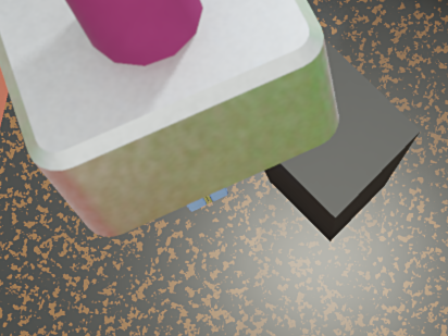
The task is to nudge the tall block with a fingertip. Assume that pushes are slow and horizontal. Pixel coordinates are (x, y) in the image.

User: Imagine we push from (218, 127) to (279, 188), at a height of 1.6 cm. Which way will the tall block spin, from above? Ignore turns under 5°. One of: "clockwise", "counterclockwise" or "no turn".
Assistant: counterclockwise
